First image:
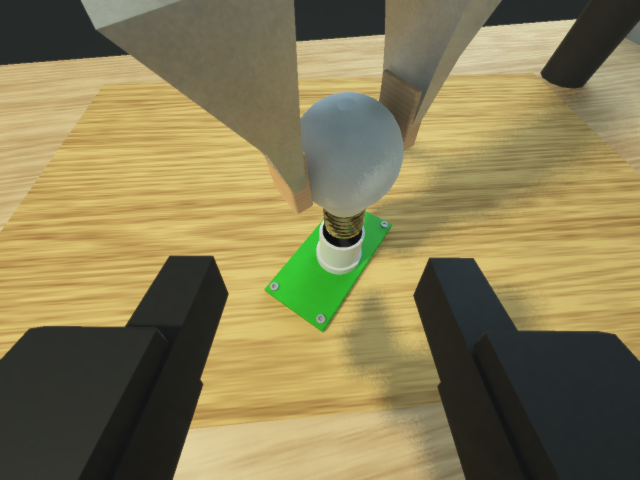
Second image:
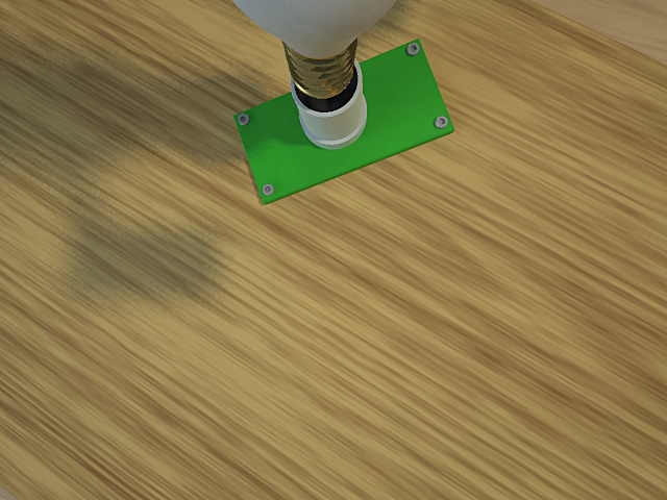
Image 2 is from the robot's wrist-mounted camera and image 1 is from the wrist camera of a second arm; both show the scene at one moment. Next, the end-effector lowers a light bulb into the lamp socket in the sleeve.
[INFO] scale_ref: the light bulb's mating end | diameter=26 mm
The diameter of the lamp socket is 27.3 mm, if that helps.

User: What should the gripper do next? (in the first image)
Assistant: Tilt the light bulb's tail end 4° to the right and 5° further from the camera, pivoting on its leading end. Then guide it straight in.
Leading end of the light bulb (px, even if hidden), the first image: (343, 222)
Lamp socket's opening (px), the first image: (342, 230)
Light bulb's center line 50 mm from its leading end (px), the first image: (345, 166)
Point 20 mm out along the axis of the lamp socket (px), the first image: (345, 212)
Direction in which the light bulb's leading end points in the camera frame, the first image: [0.07, 0.47, 0.88]
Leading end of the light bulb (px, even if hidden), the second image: (321, 68)
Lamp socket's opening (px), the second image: (325, 80)
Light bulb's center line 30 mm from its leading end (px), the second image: (318, 6)
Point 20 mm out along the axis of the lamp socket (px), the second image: (318, 49)
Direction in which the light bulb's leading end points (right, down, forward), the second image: [0.00, 0.03, 1.00]
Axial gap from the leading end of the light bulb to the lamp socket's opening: 8.8 mm
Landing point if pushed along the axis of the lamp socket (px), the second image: (324, 80)
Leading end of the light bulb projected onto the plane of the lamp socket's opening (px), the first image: (342, 229)
